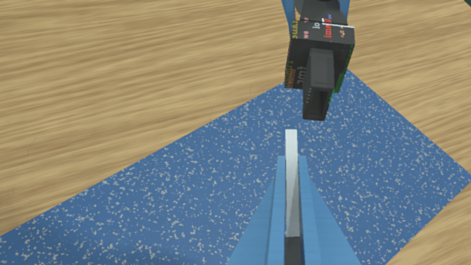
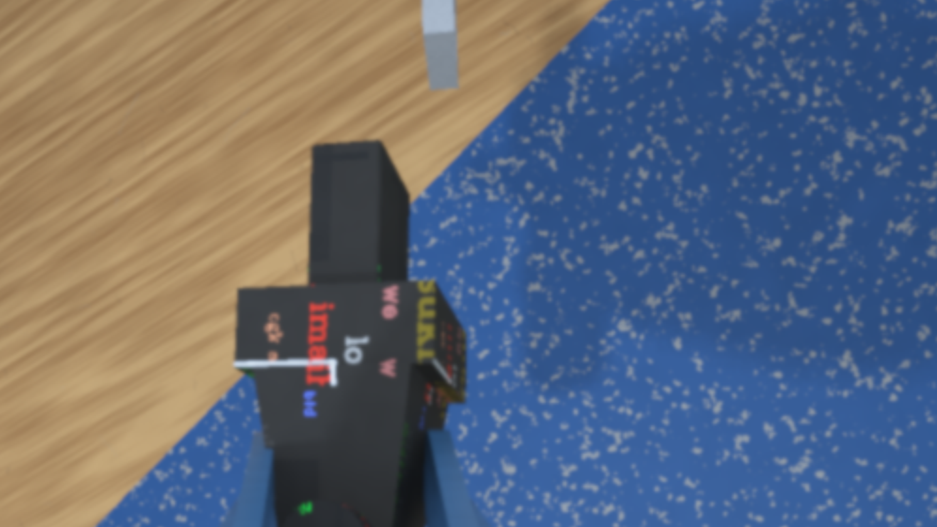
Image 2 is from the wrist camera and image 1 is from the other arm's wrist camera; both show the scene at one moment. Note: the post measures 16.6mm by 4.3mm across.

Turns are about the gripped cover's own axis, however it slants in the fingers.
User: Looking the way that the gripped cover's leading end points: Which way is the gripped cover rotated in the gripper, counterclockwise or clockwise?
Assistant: Counterclockwise
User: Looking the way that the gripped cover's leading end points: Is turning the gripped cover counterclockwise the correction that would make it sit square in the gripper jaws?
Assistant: No
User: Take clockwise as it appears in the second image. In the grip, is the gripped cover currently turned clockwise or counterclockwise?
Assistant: Counterclockwise
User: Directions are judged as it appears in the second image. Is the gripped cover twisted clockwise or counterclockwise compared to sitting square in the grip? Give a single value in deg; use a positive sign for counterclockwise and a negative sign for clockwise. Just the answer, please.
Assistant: +13
